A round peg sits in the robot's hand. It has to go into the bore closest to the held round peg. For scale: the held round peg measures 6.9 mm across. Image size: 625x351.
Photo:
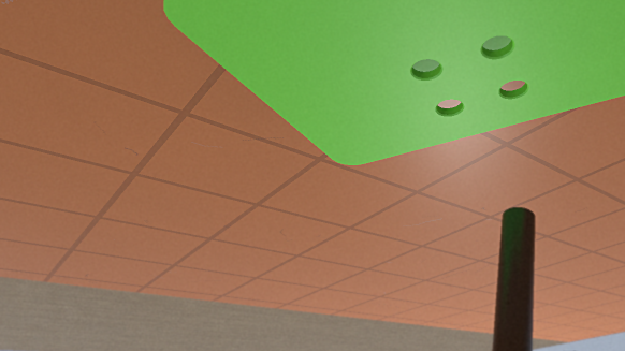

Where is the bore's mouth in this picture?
(497, 47)

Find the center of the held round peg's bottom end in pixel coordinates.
(518, 217)

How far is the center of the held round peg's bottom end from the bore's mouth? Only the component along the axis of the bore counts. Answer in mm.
44 mm

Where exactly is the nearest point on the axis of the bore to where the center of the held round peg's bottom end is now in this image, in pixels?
(526, 213)

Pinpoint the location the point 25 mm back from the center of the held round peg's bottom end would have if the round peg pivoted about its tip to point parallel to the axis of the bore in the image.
(538, 339)

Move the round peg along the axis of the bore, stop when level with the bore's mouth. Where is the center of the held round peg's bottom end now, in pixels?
(491, 53)

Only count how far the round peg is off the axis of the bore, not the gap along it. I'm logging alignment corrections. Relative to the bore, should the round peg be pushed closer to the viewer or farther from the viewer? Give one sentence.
It should be pushed closer to the viewer.

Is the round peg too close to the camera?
No.

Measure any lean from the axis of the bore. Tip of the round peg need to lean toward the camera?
Yes

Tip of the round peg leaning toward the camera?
No

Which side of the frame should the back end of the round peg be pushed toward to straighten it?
Right

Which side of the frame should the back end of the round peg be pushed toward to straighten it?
Right
